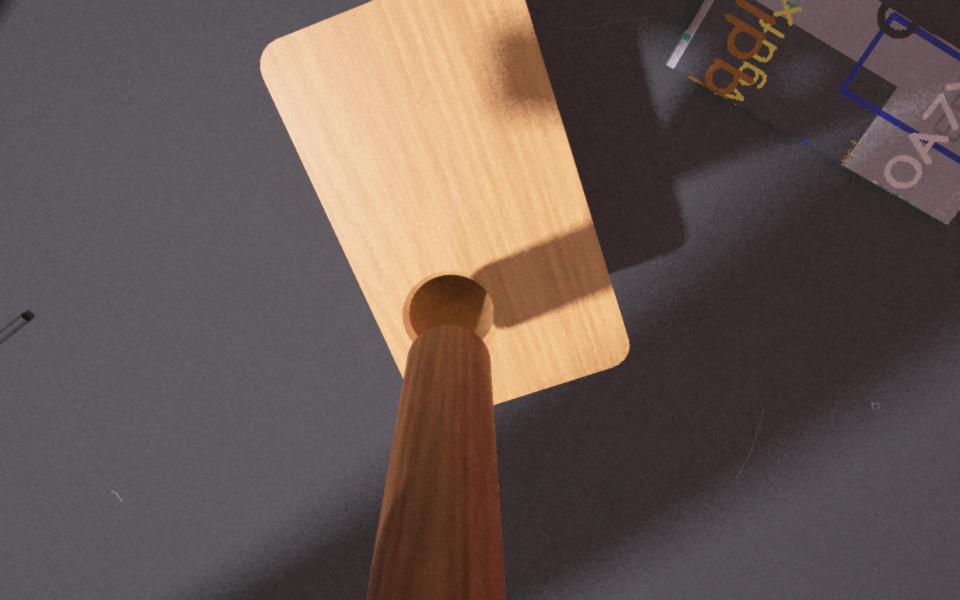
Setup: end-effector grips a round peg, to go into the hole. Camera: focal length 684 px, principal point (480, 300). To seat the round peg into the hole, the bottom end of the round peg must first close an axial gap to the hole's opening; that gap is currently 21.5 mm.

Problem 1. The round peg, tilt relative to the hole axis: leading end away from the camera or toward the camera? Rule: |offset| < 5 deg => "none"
none
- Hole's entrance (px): (451, 316)
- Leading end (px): (448, 362)
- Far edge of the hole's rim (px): (449, 354)
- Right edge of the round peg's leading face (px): (490, 364)
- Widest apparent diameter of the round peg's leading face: 84 px
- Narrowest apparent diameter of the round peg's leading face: 73 px
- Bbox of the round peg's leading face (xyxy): [407, 324, 490, 398]
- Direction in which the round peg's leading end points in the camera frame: [-0.02, -0.40, 0.92]
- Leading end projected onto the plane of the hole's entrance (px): (451, 315)
